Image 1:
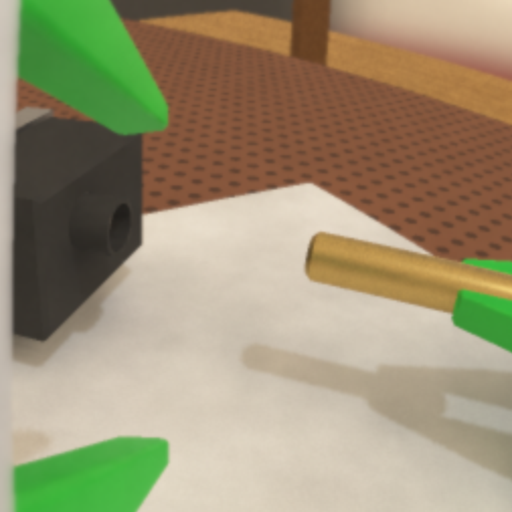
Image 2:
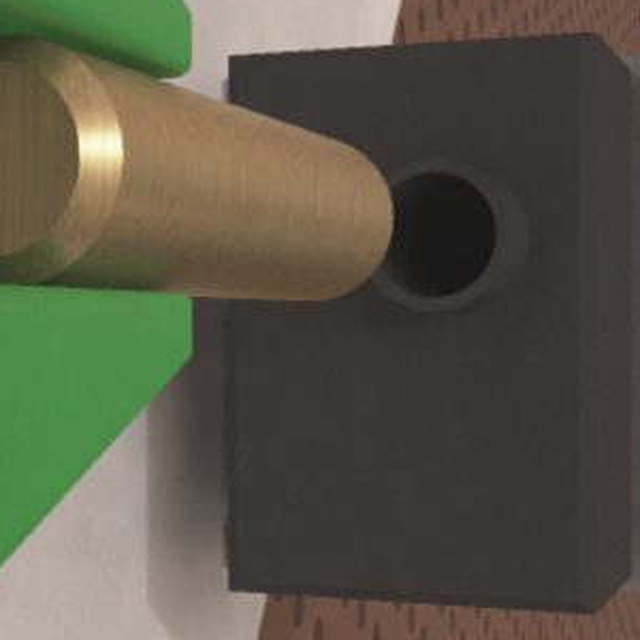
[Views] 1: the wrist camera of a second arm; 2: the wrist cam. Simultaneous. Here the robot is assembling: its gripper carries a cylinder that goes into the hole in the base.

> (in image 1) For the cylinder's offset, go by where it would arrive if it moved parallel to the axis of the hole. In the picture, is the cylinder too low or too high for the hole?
It's too high in the picture.
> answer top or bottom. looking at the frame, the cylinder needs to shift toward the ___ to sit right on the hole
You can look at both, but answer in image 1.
bottom
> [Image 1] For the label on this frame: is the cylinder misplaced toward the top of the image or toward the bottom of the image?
Top
